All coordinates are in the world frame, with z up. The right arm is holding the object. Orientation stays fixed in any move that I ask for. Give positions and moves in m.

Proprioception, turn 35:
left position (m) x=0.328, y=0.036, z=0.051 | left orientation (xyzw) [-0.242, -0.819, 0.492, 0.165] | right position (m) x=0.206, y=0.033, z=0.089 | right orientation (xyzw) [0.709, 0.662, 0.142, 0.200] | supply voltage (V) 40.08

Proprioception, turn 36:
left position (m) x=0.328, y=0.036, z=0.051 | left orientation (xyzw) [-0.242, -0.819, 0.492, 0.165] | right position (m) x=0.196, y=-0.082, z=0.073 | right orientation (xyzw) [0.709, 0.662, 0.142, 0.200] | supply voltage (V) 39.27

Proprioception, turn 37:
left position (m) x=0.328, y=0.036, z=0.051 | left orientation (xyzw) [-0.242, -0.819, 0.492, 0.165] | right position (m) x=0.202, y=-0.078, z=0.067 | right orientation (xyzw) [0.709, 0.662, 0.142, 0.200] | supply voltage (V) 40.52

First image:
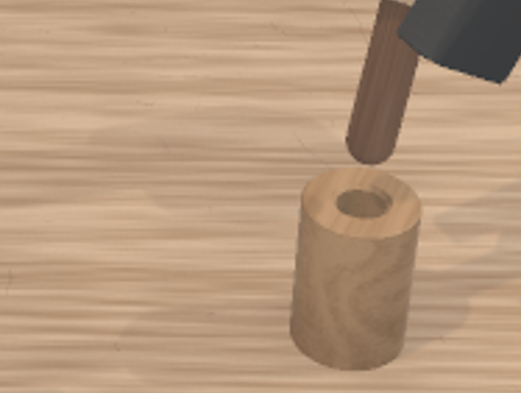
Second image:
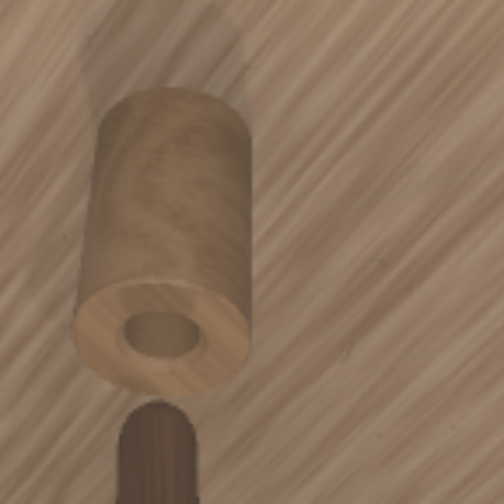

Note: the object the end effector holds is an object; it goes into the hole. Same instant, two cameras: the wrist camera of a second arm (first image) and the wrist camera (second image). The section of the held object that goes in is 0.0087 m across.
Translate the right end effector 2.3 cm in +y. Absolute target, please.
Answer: x=0.202, y=-0.055, z=0.067
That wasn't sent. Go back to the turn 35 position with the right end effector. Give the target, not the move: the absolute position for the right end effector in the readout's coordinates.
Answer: x=0.206, y=0.033, z=0.089
